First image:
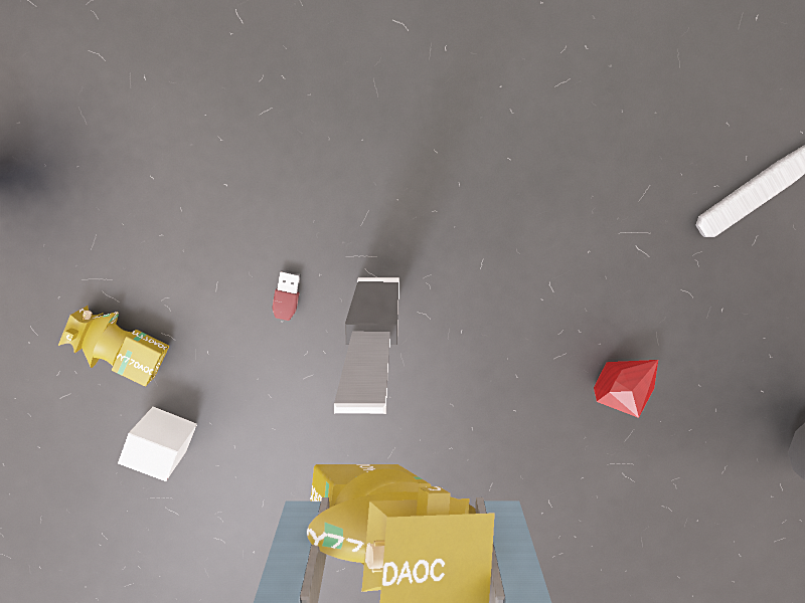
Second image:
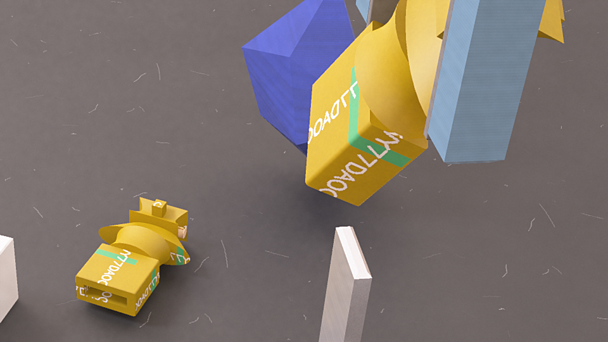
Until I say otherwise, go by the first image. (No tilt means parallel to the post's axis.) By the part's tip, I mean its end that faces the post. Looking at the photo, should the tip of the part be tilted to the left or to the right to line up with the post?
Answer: To the right.

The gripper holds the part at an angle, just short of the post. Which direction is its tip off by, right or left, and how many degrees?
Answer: Left, 18 degrees

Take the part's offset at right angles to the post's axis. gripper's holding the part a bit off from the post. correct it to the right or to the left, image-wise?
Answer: to the left

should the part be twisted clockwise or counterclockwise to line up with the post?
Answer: counterclockwise

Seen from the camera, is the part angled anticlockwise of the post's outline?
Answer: No

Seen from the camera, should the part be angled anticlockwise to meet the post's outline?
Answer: Yes

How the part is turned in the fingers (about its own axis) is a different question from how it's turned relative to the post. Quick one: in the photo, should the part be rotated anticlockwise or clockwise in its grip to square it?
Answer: It should be rotated anticlockwise in its grip.

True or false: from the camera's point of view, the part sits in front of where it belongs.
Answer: False

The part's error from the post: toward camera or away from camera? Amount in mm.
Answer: Away from camera, 8.1 mm.

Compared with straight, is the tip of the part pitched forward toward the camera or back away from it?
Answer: The tip is pitched back away from the camera.

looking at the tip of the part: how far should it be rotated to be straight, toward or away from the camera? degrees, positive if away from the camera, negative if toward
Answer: -26°
